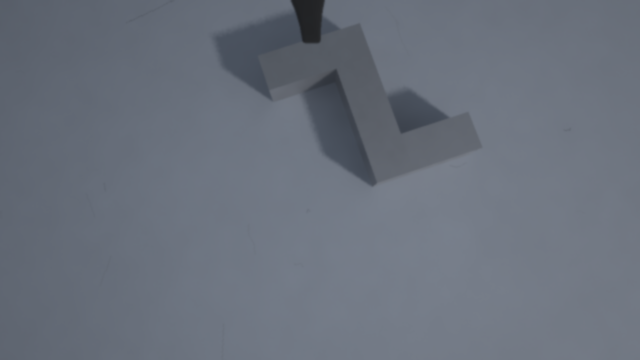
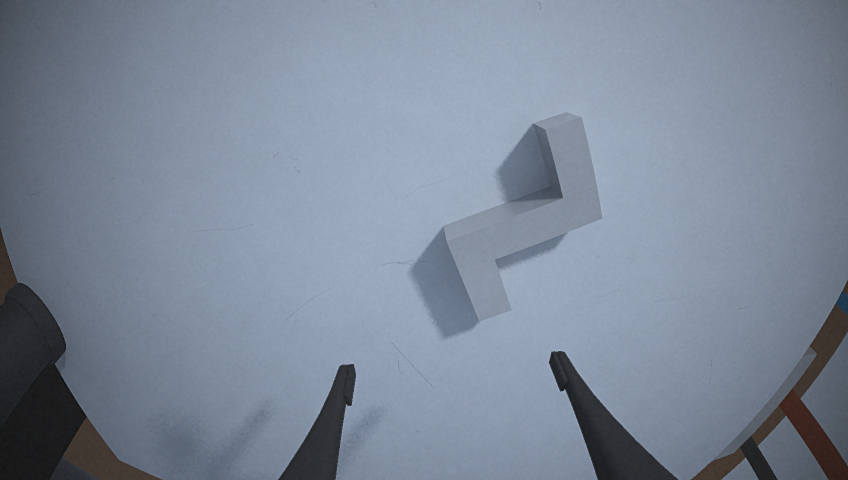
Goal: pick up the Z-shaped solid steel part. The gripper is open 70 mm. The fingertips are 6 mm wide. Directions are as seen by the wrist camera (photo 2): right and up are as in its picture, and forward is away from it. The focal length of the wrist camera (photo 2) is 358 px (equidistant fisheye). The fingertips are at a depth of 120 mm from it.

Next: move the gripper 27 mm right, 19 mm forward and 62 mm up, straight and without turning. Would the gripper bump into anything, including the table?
No.

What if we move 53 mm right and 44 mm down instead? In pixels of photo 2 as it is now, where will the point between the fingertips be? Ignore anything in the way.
[578, 454]

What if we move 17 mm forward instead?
[451, 350]
